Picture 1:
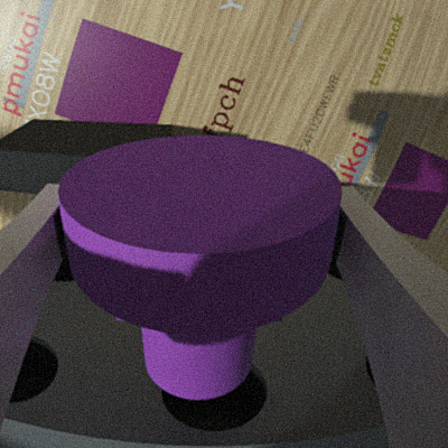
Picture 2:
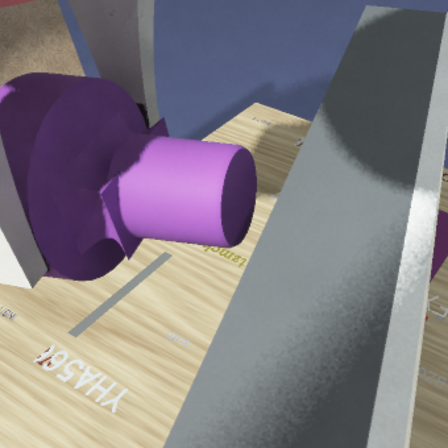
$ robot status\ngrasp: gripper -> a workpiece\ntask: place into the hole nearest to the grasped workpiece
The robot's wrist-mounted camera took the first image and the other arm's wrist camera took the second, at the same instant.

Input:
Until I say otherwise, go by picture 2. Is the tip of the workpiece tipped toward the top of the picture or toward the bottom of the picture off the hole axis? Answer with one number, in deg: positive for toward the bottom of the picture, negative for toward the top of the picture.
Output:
-0.4

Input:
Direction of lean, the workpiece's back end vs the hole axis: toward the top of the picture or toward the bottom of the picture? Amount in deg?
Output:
Down, 0.4°

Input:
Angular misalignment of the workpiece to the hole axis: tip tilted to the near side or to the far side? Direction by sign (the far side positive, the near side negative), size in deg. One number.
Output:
+0.4

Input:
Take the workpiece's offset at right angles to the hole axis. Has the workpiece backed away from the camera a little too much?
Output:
No
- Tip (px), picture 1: (198, 360)
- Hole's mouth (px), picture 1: (214, 388)
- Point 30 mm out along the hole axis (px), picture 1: (219, 326)
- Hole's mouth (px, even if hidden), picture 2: (310, 201)
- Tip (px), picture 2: (240, 197)
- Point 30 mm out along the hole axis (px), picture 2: (210, 189)
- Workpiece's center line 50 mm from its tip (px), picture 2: (71, 177)
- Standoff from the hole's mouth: 19 mm
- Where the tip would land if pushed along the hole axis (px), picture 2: (304, 205)
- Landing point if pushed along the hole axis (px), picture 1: (197, 396)

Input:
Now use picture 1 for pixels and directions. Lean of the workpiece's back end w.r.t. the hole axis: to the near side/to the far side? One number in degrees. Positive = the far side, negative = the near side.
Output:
0.0

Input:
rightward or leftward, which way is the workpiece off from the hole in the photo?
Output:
leftward

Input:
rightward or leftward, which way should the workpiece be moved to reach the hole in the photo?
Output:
rightward
